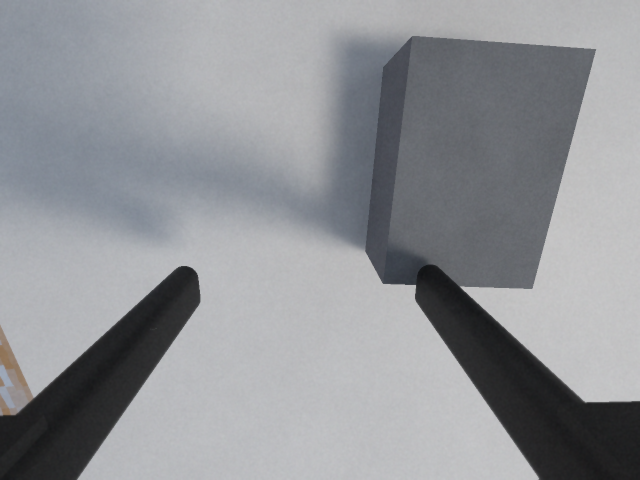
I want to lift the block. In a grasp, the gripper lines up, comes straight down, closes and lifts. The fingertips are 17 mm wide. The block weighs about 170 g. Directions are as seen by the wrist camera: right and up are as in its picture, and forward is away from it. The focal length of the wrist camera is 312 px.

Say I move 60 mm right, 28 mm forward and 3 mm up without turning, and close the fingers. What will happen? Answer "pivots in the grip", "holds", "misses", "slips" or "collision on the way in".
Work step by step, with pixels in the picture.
Open fingertips: (358, 272) and (529, 270)
Their height above the table: 18 mm
Way in: clear.
The fingers overlap it by 21 mm from their tips.
Width at the pads: 58 mm
Once gripped, the pads press on it head-on.
Weight: about 170 g
Center of mass: (454, 173), 40 mm horizontally from the middle of where it's gripped
The pads can hold that.
Answer: holds

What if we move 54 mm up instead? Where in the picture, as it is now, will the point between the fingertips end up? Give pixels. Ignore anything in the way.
(309, 136)

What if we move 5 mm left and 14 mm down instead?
(294, 326)

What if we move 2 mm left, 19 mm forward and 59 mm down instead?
(307, 420)

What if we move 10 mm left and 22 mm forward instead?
(288, 279)
